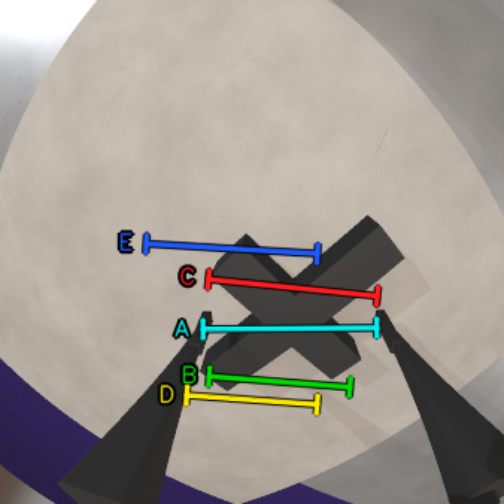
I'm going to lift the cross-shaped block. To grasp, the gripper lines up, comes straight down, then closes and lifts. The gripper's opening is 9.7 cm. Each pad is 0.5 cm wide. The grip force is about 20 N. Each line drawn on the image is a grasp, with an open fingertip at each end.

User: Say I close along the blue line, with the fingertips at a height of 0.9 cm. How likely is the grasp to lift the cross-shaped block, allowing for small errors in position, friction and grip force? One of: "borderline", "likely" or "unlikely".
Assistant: unlikely
